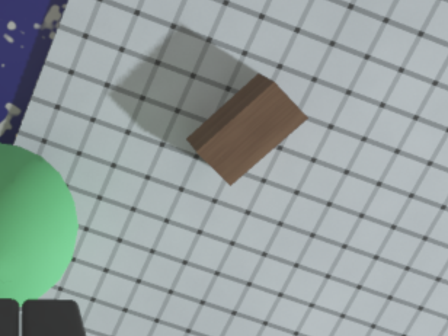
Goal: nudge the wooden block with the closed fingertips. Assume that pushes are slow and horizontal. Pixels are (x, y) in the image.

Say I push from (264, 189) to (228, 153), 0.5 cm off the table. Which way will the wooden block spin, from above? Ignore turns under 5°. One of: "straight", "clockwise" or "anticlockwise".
clockwise
